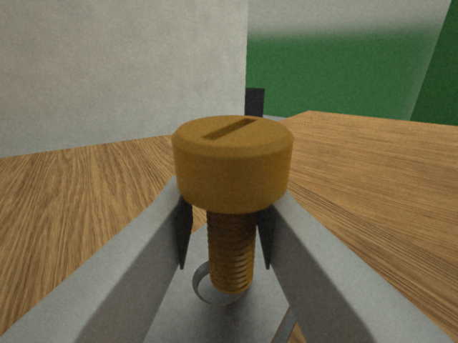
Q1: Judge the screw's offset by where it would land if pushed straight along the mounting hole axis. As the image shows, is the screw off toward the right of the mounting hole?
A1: Yes
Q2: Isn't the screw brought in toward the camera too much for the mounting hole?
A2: No
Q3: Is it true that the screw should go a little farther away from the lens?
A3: No
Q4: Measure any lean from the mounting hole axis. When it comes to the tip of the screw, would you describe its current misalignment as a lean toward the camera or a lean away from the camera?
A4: Away
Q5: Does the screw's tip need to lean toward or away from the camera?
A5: It needs to lean toward the camera.
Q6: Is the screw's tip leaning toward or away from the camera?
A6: It's leaning away from the camera.
